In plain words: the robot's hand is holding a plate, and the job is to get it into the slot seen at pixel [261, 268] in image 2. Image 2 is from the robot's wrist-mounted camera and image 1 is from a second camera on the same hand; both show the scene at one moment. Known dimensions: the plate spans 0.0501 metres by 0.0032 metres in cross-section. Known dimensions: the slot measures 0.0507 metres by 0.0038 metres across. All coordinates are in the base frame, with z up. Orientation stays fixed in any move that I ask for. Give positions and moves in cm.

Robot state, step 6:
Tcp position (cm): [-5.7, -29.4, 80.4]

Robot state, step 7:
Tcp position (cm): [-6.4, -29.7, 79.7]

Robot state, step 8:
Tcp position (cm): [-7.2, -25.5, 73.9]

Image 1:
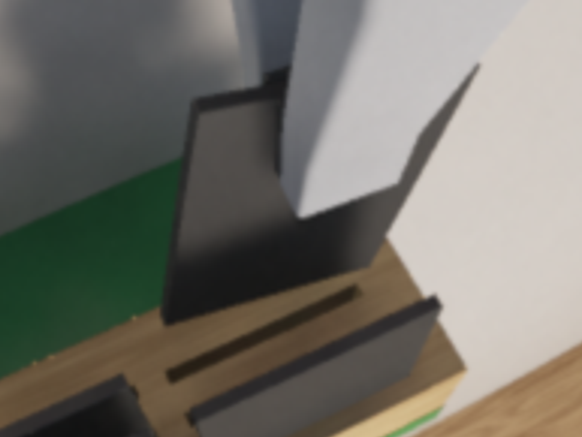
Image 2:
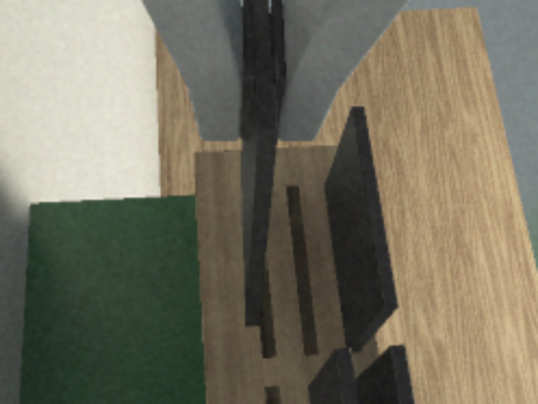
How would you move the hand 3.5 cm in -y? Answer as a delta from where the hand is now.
[0.0, -3.5, 0.0]
